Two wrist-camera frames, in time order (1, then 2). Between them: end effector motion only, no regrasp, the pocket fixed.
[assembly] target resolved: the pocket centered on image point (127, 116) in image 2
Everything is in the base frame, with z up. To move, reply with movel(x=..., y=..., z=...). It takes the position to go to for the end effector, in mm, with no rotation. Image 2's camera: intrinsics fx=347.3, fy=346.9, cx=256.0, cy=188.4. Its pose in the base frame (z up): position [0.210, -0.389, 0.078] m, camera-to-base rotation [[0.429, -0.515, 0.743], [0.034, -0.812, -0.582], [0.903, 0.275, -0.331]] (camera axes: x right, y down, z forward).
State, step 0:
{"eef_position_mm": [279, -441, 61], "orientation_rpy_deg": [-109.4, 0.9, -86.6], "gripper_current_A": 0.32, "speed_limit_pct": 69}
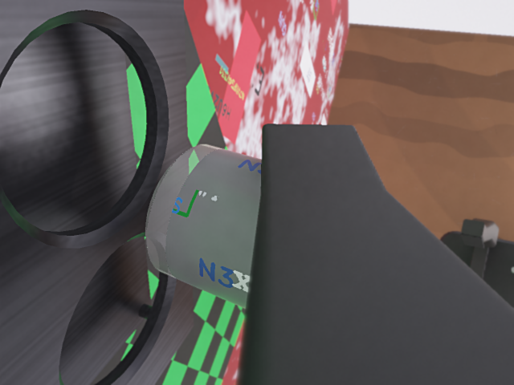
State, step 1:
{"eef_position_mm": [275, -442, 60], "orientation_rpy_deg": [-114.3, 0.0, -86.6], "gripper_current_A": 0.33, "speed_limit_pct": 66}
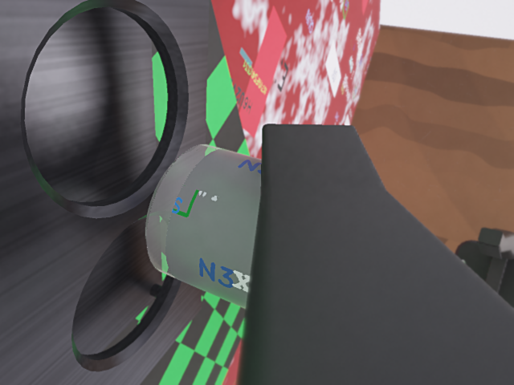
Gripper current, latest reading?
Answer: 0.33 A
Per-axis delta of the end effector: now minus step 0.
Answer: [-4, -1, -1]
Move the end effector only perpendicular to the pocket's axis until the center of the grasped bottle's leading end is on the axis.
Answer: movel(x=272, y=-420, z=60)
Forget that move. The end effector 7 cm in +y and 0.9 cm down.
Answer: movel(x=275, y=-372, z=51)
